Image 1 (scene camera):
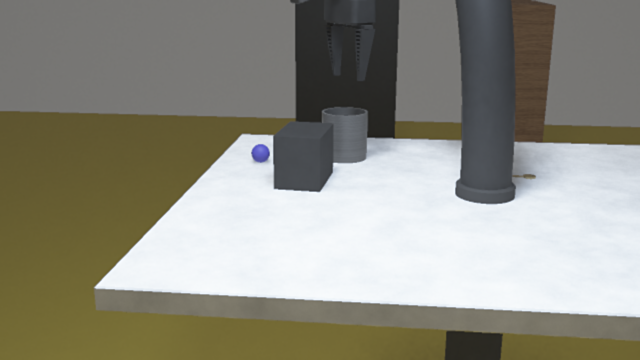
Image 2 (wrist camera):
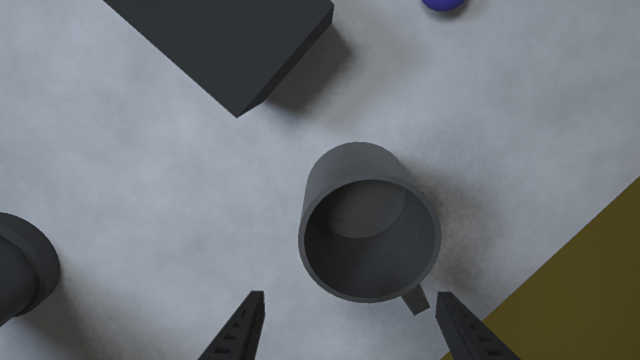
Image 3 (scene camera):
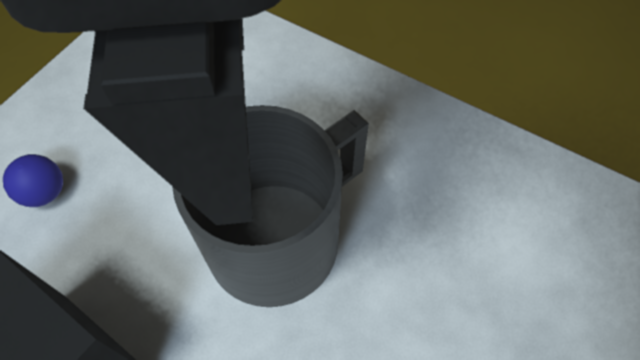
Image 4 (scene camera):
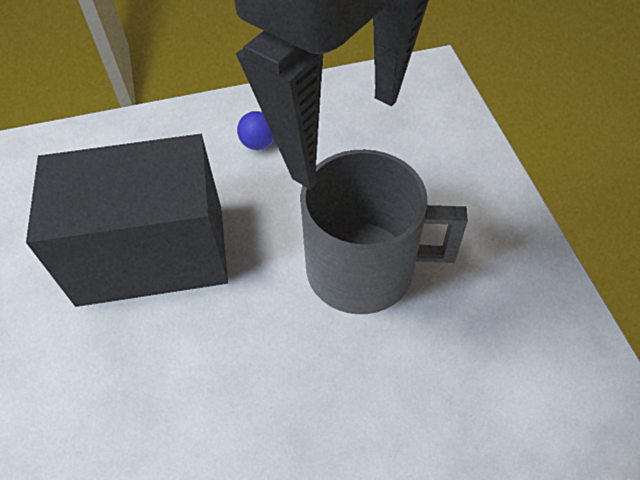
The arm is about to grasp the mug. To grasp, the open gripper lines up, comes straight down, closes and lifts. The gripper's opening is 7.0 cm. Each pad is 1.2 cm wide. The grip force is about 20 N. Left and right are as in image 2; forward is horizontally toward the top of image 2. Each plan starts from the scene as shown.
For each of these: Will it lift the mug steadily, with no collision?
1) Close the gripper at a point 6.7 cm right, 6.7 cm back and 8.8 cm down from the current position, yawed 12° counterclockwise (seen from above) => No
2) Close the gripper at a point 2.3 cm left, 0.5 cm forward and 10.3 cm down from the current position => Yes
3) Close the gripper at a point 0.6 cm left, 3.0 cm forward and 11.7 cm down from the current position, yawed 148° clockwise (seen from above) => No
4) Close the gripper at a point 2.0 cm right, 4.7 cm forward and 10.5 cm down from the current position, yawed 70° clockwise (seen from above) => Yes
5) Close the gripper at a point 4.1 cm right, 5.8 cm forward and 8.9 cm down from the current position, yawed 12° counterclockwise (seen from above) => No
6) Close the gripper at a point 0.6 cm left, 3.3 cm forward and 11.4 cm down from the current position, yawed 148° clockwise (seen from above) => No
